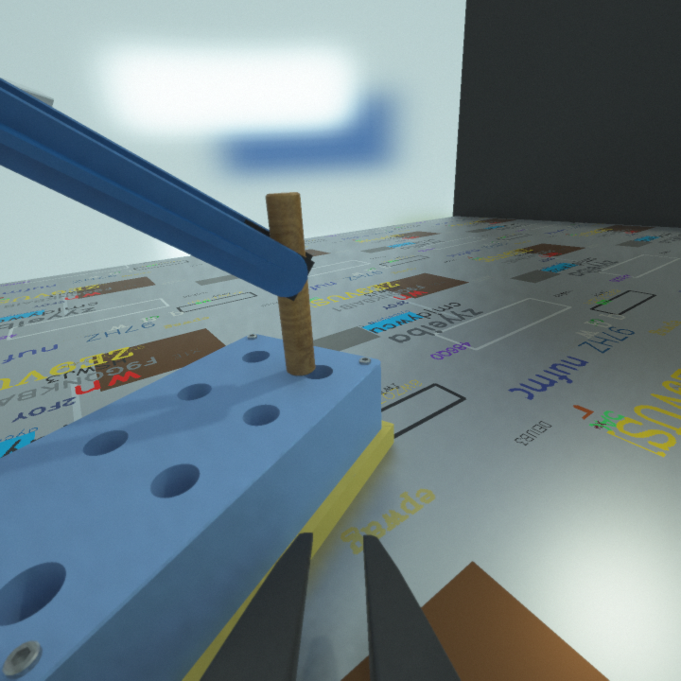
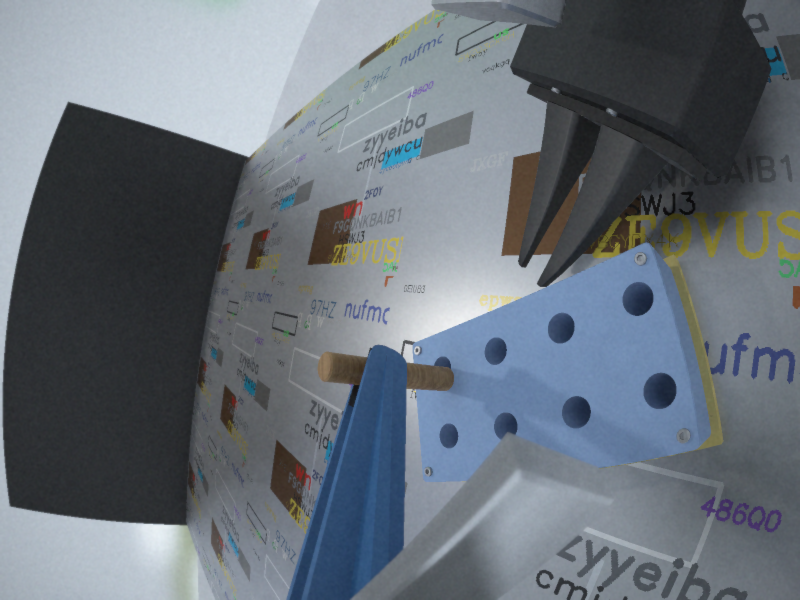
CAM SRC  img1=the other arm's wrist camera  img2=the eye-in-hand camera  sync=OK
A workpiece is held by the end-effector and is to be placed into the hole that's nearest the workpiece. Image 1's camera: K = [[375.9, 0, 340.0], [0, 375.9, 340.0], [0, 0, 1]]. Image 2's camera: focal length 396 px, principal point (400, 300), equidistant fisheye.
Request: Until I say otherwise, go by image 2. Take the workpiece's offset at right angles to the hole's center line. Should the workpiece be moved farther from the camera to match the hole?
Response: Yes

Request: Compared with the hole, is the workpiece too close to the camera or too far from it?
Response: Too close

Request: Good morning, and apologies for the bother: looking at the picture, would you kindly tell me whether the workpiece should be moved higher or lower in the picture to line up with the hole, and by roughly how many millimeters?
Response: Higher, by 5 mm
